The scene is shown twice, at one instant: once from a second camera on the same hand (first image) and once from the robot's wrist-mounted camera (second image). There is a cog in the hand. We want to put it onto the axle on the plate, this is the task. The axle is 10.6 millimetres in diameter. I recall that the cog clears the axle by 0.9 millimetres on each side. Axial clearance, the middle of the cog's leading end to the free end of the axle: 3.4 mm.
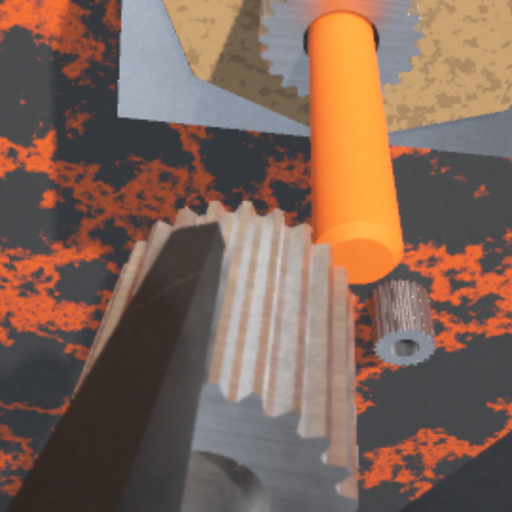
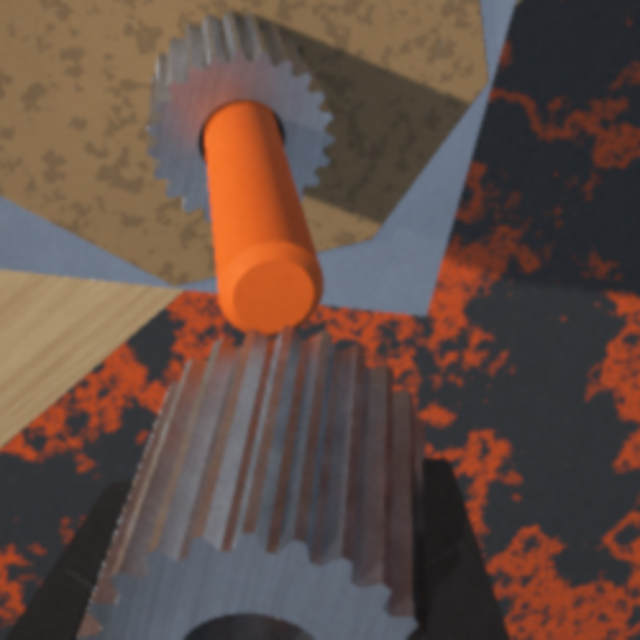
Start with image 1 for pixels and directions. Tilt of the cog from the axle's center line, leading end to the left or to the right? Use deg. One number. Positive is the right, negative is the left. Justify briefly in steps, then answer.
Leading end at [235, 301]
20 mm back along its center line: [207, 464]
If it were straight, that would be at [221, 499]
The difference has a component of 11.9 px to the left
At about 11.11 px/mm, that's 11.9 / 11.11 = 1.1 mm
Its back end leans asin(1.1 / 20) = 3° that way, so its leading end points to the right
Answer: 3
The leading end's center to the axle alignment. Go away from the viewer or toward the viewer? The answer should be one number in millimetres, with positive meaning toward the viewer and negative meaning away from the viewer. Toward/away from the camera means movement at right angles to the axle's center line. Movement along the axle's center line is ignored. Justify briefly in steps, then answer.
Image 1: leading end at [235, 301], axle at [359, 261]
Image 2: leading end at [291, 441], axle at [273, 296]
Let g be the gap along the axis, d the offset away from image 1's camera, and s the offset to the right in image 1
s ≈ -14.1 mm
In image 1 it looks 3.4 mm out along the axis: 0.79 g + 0.61 d + 0.06 s = 3.4
In image 2 it looks -1.0 mm across the axis (right is positive): 0.97 d + 0.24 s = -1.0
Solving: g = 3.5 mm, d = 2.5 mm
Answer: 2.5
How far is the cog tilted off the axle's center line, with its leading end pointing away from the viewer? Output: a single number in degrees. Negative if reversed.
14
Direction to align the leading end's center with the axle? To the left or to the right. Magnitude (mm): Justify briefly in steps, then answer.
Leading end at [235, 301], axle at [359, 261]
Gap along the axis ≈ 3.4 mm
Pushed straight on, it lands at [237, 275]
Its miss has a component of 121.2 px to the left
Scale that way ≈ 8.58 px/mm
Offset = 121.2 / 8.58 = 14.1 mm
Answer: 14.1 mm right
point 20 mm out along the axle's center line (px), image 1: [374, 444]
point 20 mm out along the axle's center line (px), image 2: [300, 435]
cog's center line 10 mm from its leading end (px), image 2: [278, 523]
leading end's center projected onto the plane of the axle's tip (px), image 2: [287, 418]
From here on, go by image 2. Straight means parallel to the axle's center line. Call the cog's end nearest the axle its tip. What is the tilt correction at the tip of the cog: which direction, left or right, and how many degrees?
Left, 14°
